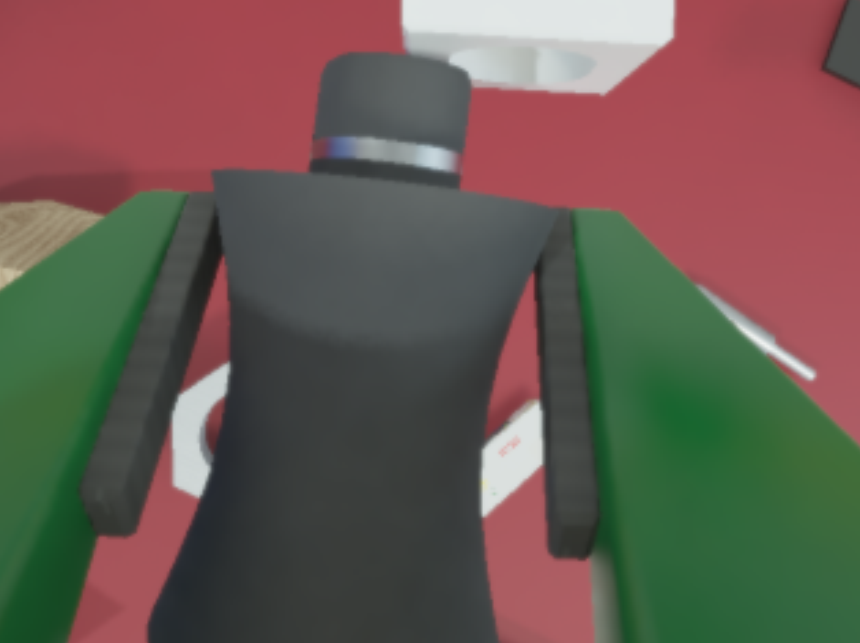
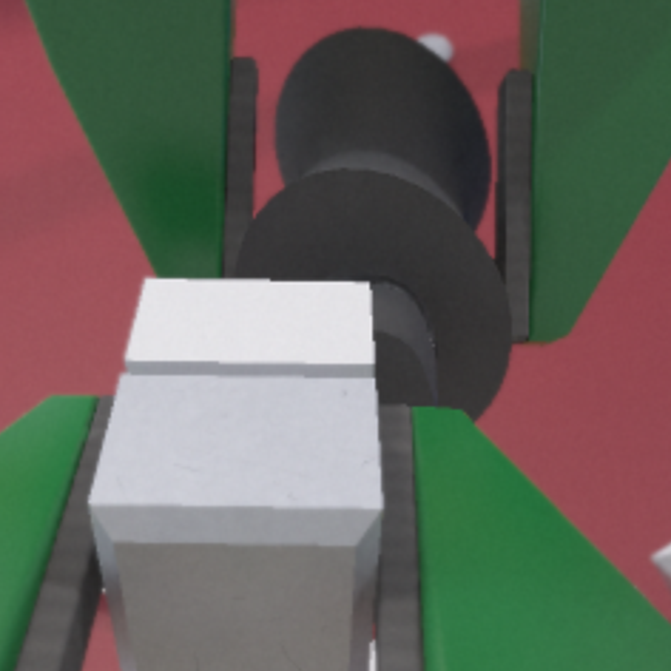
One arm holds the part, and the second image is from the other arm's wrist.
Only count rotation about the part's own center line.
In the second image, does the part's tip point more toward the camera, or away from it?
toward
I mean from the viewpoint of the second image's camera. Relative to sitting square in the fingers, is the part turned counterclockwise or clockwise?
counterclockwise
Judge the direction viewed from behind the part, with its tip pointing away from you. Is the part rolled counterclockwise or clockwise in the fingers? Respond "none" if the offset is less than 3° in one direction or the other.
clockwise
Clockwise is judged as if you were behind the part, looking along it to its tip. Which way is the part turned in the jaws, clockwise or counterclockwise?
clockwise
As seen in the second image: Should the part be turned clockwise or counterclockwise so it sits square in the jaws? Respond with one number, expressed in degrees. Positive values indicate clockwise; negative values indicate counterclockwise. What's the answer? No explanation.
22
